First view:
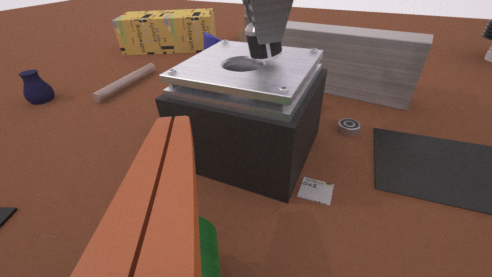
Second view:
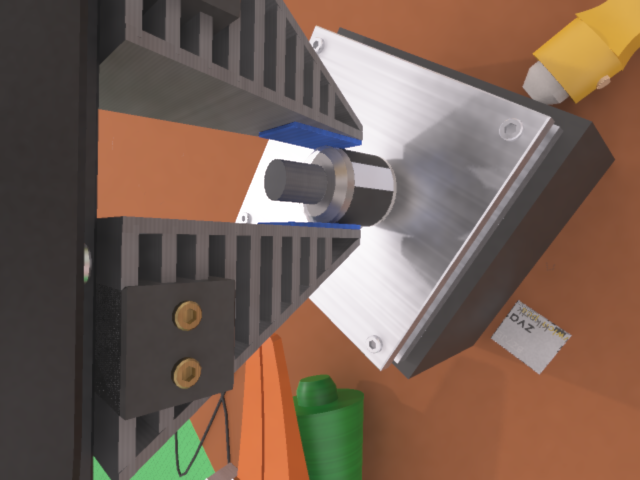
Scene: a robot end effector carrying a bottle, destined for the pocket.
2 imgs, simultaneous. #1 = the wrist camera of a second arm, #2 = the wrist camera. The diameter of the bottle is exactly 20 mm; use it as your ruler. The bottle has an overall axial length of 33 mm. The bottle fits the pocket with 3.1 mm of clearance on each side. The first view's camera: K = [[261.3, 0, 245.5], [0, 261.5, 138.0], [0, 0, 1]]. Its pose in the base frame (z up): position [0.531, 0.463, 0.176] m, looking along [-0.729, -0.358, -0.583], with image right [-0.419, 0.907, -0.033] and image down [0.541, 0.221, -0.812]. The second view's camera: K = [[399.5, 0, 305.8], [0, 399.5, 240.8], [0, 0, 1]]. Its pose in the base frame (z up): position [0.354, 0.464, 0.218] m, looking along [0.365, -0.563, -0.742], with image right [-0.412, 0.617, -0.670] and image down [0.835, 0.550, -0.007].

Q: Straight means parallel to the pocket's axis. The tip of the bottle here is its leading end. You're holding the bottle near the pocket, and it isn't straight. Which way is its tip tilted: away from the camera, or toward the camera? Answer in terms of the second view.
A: toward

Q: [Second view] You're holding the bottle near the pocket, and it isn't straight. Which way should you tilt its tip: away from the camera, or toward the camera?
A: away

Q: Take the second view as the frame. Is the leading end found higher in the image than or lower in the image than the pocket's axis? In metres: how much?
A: 0.0028 m higher

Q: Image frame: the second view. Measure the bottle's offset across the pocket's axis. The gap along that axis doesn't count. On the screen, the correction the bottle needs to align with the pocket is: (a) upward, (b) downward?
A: (b) downward

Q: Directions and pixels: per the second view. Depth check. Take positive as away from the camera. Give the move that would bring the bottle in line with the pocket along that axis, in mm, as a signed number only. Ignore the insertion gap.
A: +15.2

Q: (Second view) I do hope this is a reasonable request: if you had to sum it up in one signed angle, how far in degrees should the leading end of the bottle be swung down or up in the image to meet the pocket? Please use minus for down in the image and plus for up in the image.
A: -2°
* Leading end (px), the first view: (267, 57)
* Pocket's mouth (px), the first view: (243, 63)
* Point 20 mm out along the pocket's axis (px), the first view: (241, 30)
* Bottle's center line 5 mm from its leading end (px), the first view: (265, 49)
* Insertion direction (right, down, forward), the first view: [0.03, 0.81, 0.58]
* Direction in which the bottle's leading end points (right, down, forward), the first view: [0.22, 0.78, 0.59]
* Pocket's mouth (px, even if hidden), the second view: (336, 195)
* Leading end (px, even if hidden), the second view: (373, 192)
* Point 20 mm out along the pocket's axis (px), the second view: (291, 188)
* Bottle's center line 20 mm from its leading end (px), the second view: (318, 185)
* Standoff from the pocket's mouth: 0.0025 m
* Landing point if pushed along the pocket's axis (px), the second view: (378, 192)
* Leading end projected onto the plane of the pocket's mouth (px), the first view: (267, 61)
